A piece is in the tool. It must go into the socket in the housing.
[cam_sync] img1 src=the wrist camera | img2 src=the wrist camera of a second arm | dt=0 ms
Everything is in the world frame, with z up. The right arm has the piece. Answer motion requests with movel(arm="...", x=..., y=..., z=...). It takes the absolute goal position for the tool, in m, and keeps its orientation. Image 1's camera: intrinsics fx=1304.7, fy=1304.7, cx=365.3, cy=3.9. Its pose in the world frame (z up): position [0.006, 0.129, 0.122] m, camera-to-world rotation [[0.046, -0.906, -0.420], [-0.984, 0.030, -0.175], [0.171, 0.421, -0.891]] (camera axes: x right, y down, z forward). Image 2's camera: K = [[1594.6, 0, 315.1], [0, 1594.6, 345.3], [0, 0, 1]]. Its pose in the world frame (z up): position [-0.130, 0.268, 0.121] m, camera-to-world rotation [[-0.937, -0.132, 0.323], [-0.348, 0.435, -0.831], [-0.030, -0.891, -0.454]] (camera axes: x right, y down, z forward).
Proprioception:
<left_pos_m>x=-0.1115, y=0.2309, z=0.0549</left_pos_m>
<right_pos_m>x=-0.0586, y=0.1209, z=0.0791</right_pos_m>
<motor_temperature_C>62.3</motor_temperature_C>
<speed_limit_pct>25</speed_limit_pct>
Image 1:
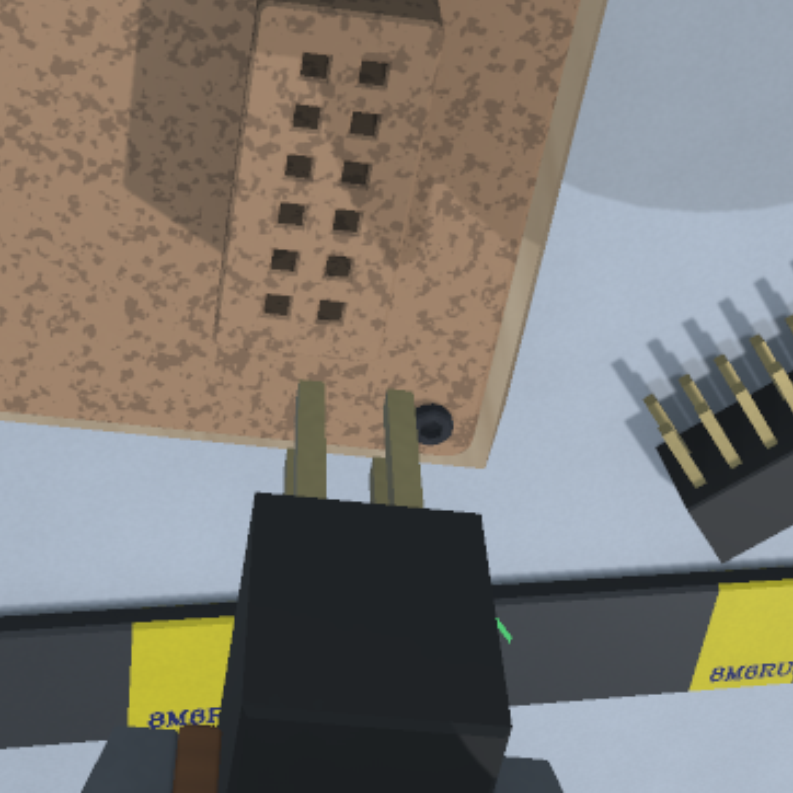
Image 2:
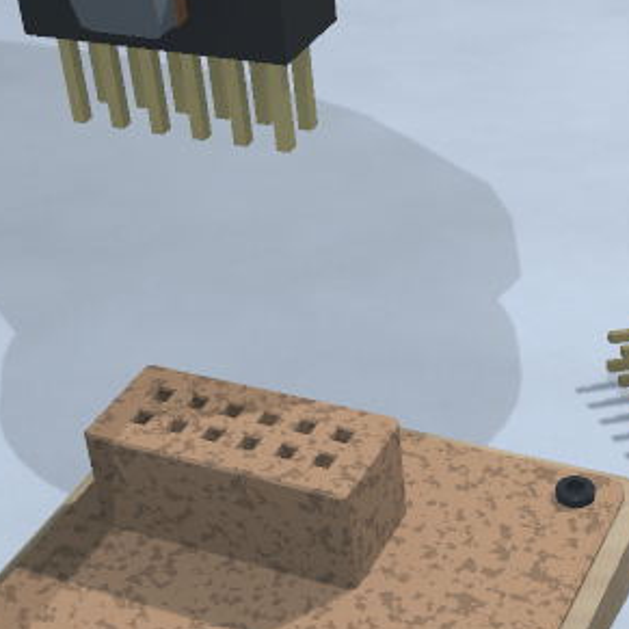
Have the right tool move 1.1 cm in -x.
movel(arm="right", x=-0.0696, y=0.1209, z=0.0791)
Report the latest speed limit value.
25%
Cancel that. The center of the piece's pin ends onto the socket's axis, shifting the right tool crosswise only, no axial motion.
movel(arm="right", x=-0.0586, y=0.1209, z=0.0791)
